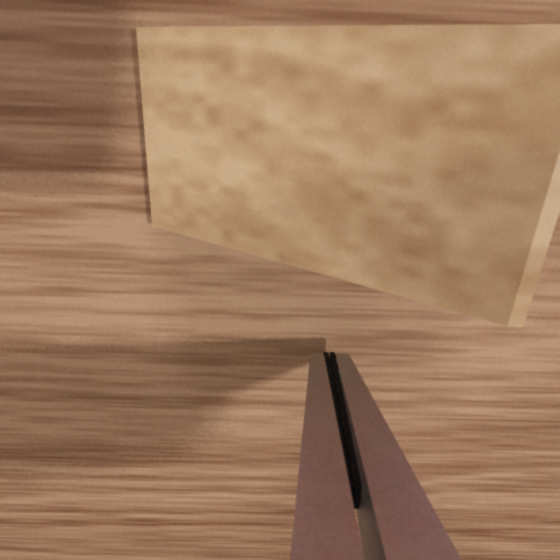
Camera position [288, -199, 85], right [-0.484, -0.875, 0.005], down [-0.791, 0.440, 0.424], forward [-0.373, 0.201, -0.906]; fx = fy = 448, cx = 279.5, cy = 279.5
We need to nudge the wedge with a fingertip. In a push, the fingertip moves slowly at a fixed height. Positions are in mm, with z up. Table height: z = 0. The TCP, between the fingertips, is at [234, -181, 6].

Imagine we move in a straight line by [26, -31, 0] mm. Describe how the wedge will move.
It slides, and turns counterclockwise by about 25° (seen from above).
